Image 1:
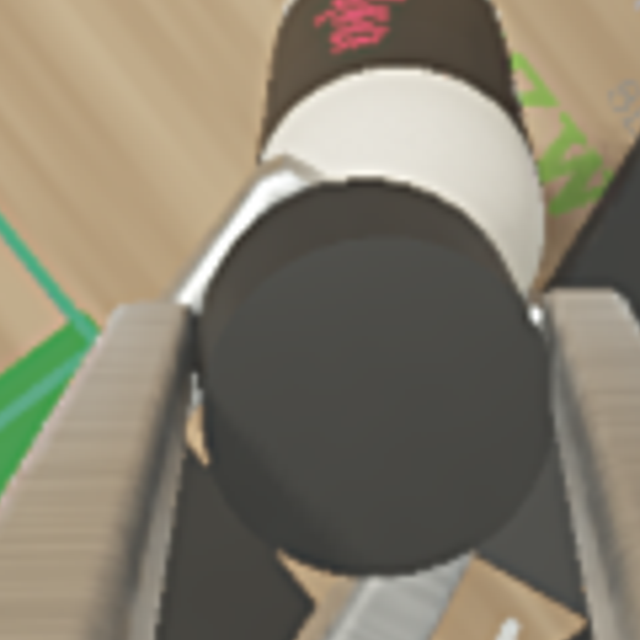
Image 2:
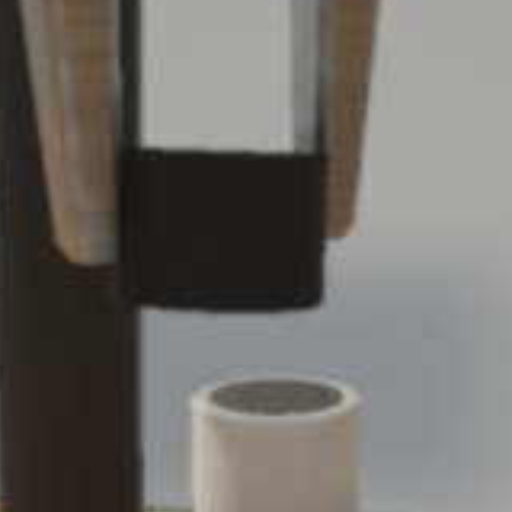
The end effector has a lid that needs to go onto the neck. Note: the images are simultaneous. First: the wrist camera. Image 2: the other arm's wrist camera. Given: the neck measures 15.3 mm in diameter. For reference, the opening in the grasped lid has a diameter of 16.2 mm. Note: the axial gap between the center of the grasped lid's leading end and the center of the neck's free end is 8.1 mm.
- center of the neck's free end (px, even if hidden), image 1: (404, 368)
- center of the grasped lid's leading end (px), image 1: (359, 332)
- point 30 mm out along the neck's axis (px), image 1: (415, 595)
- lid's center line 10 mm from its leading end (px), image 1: (374, 387)
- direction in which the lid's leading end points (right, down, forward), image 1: [-0.10, -0.18, 0.98]
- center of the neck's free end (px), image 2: (276, 396)
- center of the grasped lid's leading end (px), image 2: (218, 301)
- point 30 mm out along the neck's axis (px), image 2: (275, 58)
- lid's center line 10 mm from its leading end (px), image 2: (221, 192)
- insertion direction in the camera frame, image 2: [0.00, 0.96, 0.27]
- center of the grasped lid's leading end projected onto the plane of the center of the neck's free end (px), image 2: (219, 386)
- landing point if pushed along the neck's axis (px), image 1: (359, 284)

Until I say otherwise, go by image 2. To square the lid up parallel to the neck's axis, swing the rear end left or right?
left

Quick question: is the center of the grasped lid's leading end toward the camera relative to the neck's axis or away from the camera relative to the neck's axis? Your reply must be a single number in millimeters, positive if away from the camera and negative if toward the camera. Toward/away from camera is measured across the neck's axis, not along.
3.6

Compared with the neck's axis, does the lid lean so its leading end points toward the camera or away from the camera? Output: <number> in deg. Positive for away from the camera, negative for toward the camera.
-6

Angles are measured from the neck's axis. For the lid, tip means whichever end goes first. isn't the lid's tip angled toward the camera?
yes
